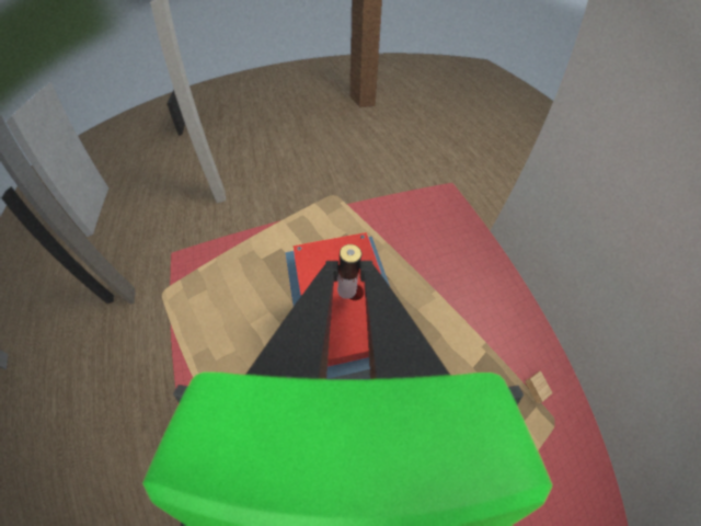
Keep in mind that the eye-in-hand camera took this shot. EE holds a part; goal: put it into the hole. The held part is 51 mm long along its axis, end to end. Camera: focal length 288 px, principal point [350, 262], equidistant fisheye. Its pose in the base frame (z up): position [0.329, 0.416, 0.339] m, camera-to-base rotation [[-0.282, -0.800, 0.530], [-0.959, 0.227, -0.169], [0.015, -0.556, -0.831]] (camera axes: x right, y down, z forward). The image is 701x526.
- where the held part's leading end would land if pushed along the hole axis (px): [346, 298]
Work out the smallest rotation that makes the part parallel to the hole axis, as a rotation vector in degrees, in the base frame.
[-3, 1, 0]
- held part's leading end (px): [346, 290]
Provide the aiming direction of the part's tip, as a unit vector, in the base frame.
[0.01, 0.04, -1.00]
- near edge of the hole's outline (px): [354, 300]
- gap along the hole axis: 14 mm
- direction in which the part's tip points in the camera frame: [-0.06, 0.55, 0.83]
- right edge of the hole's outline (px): [363, 292]
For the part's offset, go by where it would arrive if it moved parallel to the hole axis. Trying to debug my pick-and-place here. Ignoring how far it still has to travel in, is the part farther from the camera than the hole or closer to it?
Closer
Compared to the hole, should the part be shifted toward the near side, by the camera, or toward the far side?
Toward the far side, 6 mm.
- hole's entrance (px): [354, 292]
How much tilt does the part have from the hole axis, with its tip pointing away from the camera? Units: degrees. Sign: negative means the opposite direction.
0
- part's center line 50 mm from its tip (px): [350, 253]
